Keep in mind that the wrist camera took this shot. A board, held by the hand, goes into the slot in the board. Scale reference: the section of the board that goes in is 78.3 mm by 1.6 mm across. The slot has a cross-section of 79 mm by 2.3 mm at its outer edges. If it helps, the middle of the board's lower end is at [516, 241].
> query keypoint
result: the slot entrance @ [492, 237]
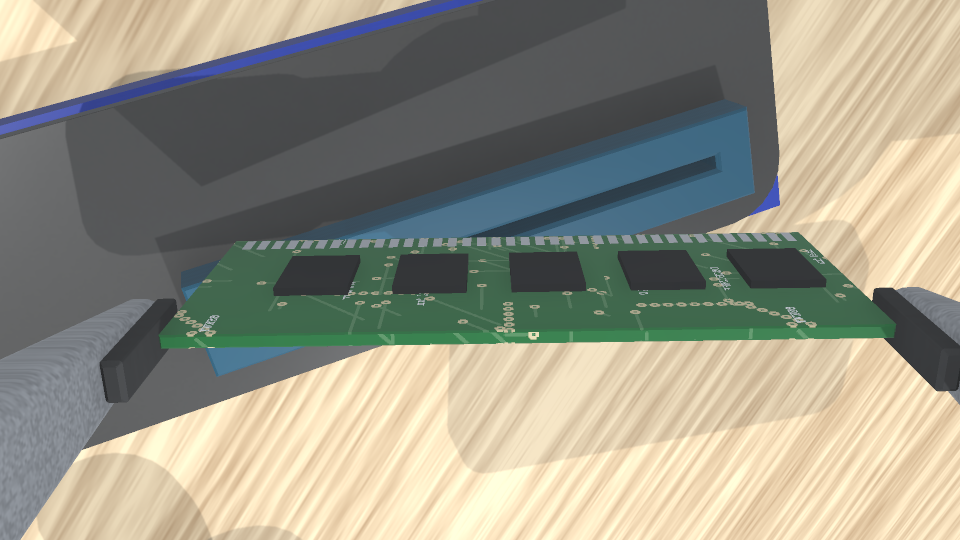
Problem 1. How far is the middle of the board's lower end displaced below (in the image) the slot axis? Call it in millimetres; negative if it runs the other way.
-4.0
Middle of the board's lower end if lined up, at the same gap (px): [522, 267]
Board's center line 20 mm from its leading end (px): [521, 293]
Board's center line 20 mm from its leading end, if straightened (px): [571, 295]
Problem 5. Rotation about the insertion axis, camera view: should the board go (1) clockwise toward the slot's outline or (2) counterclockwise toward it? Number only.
2
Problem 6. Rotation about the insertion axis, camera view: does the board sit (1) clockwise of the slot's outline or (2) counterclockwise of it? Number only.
1
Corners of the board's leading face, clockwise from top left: [248, 240], [785, 231], [784, 242], [250, 251]
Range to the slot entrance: 14.2 cm
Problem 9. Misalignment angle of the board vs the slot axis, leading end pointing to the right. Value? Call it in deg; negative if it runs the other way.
18
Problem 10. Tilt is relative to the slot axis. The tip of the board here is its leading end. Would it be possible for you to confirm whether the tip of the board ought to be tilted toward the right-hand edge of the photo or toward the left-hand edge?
It ought to be tilted toward the left-hand edge.
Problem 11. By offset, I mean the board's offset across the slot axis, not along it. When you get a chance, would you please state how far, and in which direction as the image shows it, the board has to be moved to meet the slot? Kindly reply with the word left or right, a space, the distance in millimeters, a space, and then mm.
right 1.0 mm
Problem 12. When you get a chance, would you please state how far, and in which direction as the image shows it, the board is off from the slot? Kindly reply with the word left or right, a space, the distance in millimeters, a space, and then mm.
left 1.0 mm
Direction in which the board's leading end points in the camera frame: [0.01, -0.34, 0.94]
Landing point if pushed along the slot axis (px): [487, 213]
